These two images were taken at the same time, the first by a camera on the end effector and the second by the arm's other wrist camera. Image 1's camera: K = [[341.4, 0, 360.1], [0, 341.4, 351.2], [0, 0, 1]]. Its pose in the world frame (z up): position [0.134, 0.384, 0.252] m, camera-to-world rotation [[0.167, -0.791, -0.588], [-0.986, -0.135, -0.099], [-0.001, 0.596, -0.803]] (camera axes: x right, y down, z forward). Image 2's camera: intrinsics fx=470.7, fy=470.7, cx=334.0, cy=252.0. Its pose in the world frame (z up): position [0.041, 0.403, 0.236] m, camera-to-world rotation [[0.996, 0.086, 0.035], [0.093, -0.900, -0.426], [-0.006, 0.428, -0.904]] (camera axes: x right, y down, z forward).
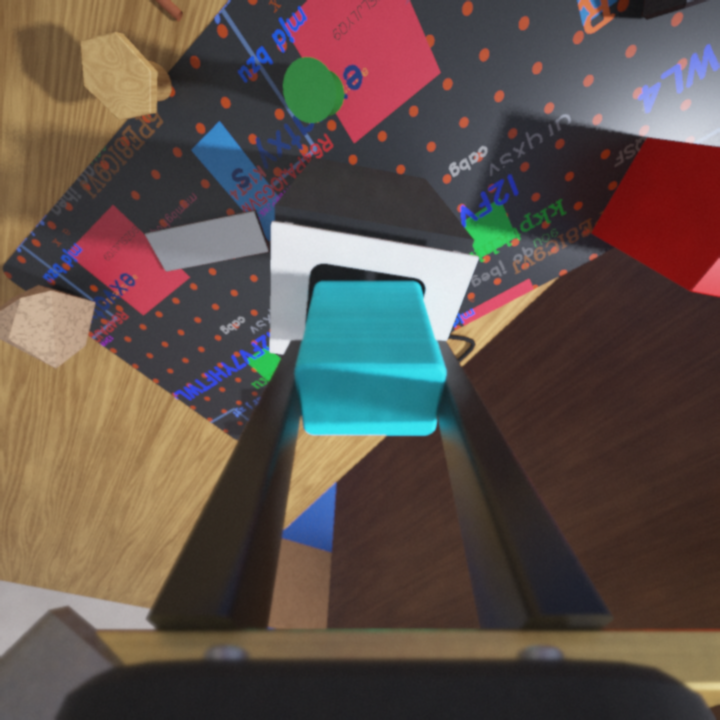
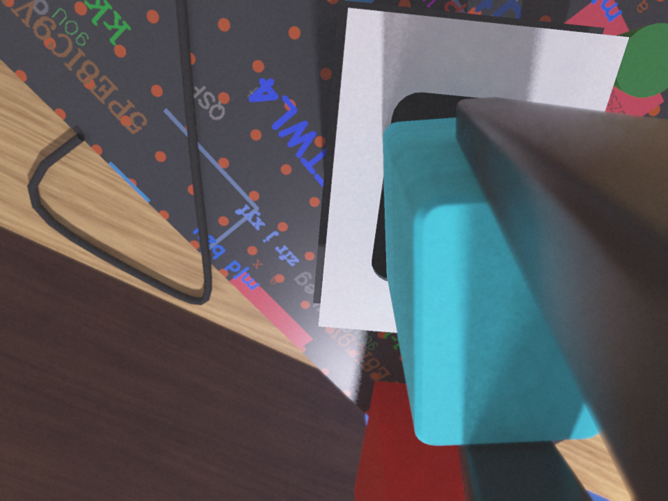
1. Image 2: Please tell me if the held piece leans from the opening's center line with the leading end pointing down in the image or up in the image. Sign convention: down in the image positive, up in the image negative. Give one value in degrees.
0
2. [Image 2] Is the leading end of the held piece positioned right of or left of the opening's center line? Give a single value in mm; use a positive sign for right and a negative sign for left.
-1.4
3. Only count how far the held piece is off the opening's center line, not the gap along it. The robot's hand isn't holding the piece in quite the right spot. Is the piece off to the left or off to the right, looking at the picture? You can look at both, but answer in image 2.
It's off to the left.
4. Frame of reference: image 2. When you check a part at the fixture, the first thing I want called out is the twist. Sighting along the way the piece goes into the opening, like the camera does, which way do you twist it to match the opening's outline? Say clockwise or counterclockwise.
clockwise
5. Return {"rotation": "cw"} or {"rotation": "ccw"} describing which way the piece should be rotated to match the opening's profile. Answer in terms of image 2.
{"rotation": "cw"}
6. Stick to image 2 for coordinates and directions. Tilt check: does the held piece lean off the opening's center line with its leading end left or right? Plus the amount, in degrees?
0°
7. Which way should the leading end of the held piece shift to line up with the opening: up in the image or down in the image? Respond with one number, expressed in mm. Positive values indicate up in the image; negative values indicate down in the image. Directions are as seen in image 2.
1.5
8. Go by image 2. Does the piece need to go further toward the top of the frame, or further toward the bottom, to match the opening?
Further toward the top
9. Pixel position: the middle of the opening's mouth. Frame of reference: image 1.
(363, 309)
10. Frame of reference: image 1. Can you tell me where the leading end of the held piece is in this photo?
(367, 312)
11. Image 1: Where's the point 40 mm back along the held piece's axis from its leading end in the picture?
(369, 382)
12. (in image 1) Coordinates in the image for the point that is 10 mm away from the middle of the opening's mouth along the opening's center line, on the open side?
(363, 322)
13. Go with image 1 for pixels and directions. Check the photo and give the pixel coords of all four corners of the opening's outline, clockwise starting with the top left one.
(310, 260), (430, 279), (408, 349), (303, 335)
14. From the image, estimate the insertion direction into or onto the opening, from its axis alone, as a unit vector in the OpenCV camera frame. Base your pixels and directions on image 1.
[0.00, -0.60, 0.80]
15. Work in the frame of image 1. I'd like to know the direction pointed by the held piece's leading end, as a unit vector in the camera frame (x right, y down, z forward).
[0.00, -0.60, 0.80]
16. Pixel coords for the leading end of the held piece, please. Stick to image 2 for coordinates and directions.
(446, 206)
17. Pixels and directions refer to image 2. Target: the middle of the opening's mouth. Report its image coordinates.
(453, 200)
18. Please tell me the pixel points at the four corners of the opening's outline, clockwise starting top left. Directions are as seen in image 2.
(395, 89), (553, 105), (500, 291), (368, 280)
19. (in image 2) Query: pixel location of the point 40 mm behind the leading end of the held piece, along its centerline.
(501, 300)
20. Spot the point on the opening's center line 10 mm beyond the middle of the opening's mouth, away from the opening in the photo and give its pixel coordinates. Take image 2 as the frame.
(464, 216)
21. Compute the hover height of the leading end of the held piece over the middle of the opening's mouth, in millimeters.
0.3 mm
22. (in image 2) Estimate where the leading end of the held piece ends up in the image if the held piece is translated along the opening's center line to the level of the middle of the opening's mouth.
(445, 206)
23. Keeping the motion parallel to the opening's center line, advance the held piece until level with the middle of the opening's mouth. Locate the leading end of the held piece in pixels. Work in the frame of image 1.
(367, 312)
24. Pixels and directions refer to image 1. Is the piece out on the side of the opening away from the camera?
Yes
